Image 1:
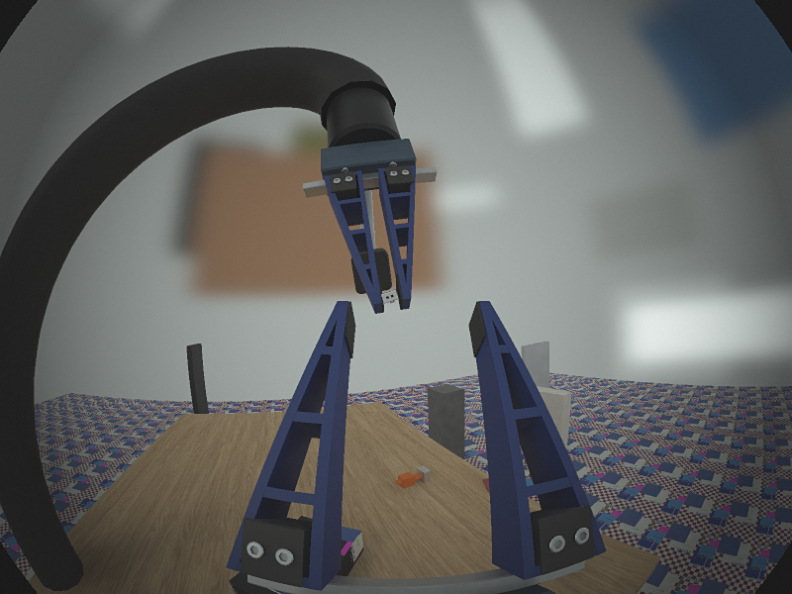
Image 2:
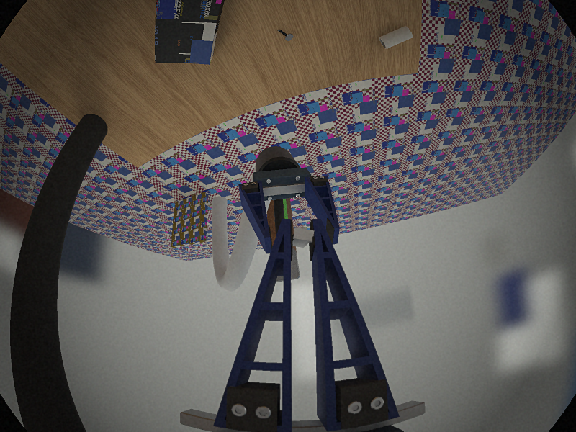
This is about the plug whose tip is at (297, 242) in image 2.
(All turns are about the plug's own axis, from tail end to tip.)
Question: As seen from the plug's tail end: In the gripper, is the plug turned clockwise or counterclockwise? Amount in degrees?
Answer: Clockwise, 10.2 degrees
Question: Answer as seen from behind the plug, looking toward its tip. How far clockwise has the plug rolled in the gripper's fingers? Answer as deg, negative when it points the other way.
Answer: 10.2
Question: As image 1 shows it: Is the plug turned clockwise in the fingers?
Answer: No
